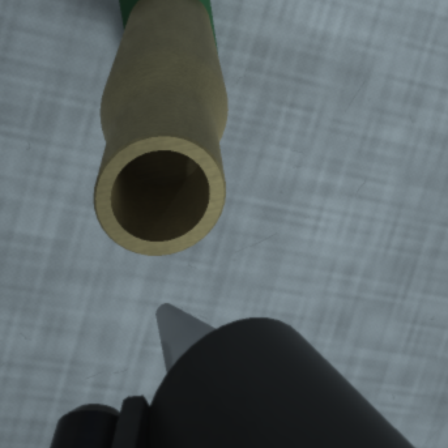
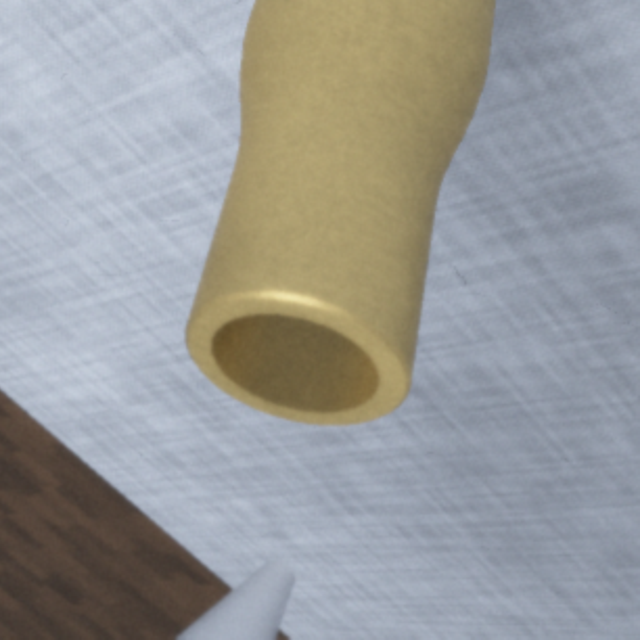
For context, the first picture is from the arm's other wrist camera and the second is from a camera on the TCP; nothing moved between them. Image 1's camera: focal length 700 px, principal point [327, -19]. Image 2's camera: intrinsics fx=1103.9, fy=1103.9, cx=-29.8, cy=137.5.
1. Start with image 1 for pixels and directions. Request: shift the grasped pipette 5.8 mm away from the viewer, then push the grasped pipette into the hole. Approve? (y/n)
No. That move goes the wrong way. Swing the grasped pipette's rear end 19 degrees to the left and 5 degrees away from the viewer, pivoting on its leading end. Shift the grasped pipette 5.8 mm toward the viewer. Then slide it straight in.
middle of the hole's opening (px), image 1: [161, 196]
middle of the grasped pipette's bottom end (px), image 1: [164, 311]
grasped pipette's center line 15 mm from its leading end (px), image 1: [207, 372]
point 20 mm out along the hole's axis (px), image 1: [157, 262]
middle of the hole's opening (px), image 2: [292, 365]
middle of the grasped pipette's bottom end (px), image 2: [280, 571]
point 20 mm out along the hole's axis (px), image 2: [248, 563]
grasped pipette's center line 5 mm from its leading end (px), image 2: [248, 620]
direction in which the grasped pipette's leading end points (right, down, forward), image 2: [0.65, -0.51, 0.57]
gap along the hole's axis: 22.2 mm
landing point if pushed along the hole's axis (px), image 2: [327, 340]
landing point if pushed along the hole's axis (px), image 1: [166, 229]
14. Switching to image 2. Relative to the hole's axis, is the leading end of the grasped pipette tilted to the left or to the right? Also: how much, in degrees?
19 degrees right
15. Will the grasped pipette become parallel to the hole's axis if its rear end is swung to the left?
no
